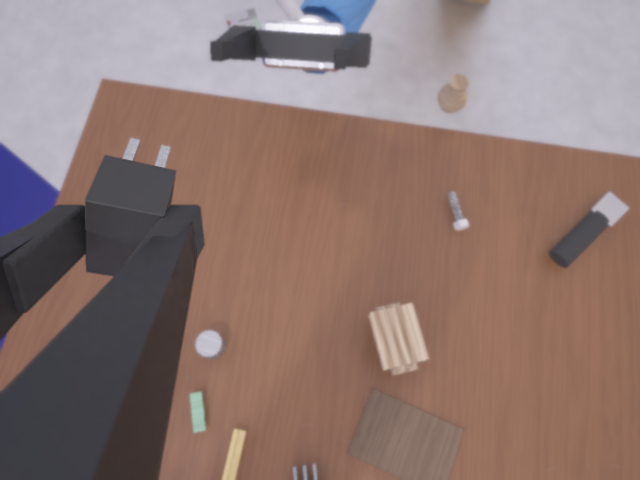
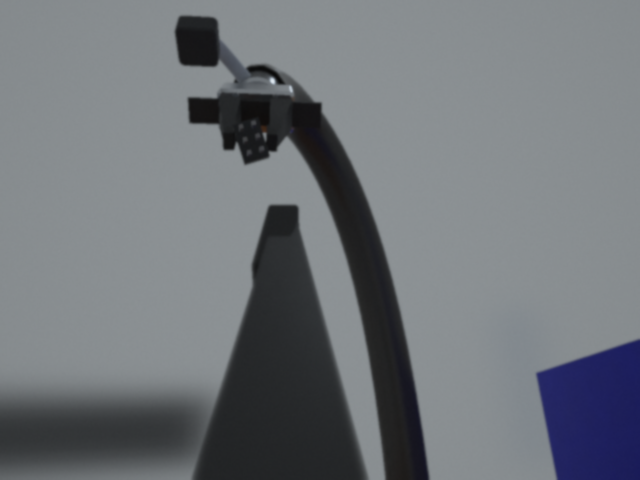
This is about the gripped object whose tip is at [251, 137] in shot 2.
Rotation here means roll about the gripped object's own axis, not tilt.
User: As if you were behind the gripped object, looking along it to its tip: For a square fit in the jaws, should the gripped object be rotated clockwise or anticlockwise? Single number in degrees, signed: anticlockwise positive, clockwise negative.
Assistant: +18.4

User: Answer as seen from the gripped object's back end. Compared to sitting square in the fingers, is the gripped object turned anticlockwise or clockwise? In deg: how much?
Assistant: Clockwise, 18.4 deg
